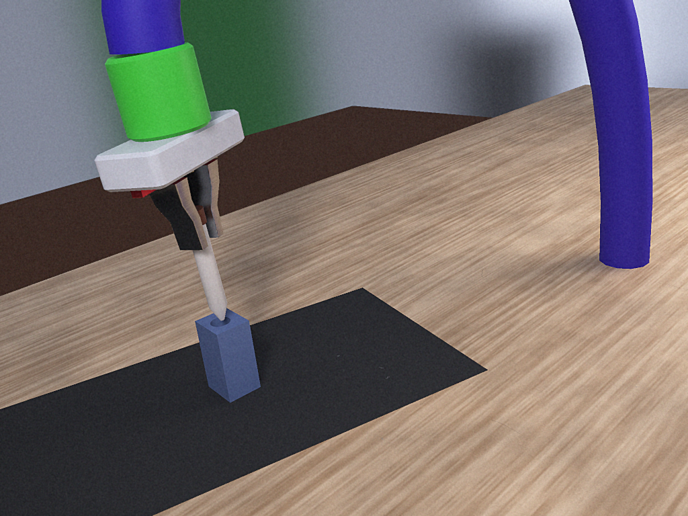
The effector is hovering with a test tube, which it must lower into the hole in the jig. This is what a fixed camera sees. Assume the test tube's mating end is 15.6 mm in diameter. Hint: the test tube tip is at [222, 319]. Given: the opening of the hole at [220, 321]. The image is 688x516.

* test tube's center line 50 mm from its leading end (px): [207, 266]
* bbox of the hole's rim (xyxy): [210, 316, 230, 326]
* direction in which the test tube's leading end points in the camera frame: [0.17, 0.90, 0.39]
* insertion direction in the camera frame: [0.10, 0.92, 0.39]
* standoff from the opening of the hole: 2.0 mm
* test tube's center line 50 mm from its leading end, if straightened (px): [211, 265]
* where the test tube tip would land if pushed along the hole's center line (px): [222, 321]
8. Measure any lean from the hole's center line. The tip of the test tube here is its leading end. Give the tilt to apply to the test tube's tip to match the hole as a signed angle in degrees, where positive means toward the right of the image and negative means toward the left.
-4°
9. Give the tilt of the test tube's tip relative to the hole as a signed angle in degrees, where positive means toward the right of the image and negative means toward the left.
+4°
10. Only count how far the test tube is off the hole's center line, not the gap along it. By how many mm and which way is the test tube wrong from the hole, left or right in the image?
1.9 mm right
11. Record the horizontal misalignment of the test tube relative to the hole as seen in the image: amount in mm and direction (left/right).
1.9 mm right
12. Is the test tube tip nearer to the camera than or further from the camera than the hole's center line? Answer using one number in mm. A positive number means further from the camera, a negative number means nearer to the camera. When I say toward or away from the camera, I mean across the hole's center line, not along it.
-0.6
